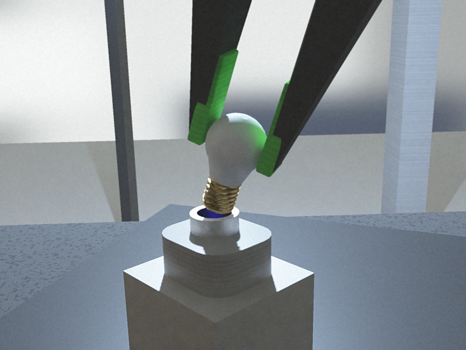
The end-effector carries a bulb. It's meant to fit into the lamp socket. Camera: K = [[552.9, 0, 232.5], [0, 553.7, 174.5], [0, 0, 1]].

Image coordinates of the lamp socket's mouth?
[214, 212]

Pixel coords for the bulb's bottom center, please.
[217, 204]

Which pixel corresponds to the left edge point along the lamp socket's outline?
[196, 212]

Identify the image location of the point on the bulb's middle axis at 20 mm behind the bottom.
[230, 164]

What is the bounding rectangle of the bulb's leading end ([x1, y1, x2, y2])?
[201, 195, 232, 214]

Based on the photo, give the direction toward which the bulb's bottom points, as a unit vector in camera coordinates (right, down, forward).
[-0.26, 0.83, 0.49]

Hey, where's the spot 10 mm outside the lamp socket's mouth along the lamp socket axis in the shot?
[213, 189]

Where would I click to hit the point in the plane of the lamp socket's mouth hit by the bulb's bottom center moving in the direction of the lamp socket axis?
[217, 212]

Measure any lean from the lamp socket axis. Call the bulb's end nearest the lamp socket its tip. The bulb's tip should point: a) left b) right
b

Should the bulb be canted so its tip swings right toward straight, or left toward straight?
Right

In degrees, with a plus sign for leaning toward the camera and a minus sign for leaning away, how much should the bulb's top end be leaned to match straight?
-15°

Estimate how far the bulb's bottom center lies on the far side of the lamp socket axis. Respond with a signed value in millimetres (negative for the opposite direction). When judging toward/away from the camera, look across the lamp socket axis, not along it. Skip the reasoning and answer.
-1
